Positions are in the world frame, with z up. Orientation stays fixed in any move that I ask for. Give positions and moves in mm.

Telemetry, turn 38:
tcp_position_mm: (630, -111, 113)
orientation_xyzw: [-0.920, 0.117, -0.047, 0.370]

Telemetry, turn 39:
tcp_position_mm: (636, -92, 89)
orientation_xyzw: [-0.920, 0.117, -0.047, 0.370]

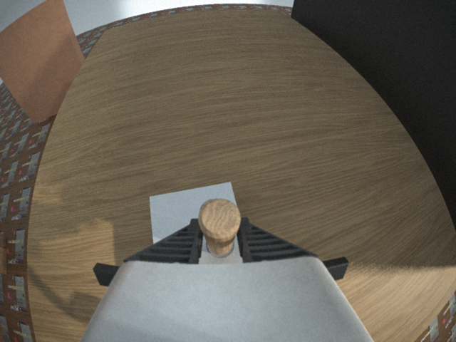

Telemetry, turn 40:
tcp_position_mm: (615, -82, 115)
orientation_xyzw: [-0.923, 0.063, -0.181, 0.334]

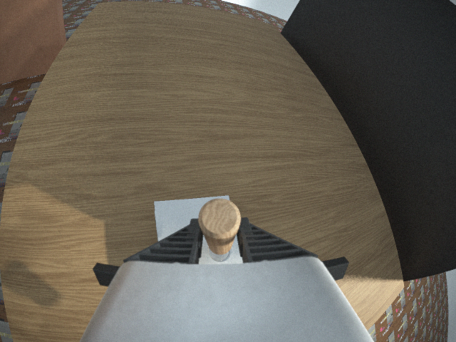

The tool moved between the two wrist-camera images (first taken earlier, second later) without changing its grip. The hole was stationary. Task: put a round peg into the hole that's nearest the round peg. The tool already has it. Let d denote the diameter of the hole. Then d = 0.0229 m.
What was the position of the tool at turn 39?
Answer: (636, -92, 89)
